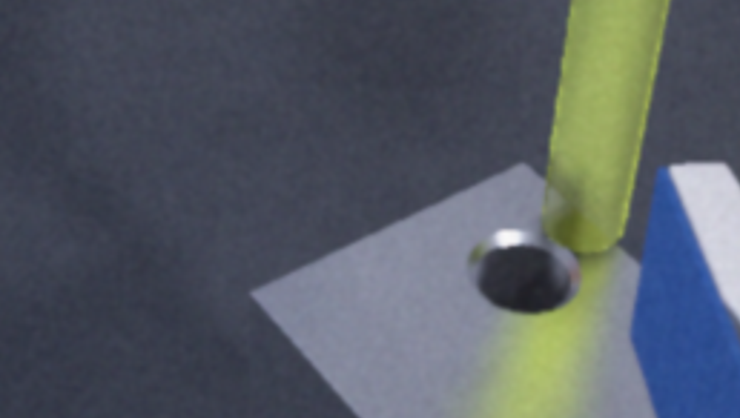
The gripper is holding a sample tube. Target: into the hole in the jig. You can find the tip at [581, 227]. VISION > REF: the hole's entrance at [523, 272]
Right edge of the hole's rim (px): [572, 281]
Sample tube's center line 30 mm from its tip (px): [612, 44]
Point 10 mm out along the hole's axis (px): [534, 217]
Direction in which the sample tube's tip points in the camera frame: [0.03, 0.71, 0.71]
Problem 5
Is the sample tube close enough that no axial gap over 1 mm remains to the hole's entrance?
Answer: Yes
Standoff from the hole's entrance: 0.4 mm
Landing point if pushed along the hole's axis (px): [581, 229]
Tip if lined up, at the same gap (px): [524, 270]
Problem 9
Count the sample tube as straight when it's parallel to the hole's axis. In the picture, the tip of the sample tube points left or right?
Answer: right
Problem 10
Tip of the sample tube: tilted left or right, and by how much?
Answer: Right by 2°
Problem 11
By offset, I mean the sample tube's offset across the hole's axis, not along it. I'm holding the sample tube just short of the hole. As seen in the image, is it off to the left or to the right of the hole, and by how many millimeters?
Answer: To the right, 6.1 mm
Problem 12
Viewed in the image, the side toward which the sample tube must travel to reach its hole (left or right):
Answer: Left
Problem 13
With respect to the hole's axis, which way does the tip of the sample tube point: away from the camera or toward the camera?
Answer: Toward
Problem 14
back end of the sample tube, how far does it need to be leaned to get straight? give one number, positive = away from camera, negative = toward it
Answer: -2°
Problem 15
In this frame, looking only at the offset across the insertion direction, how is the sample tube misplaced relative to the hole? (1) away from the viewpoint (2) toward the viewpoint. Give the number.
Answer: 1
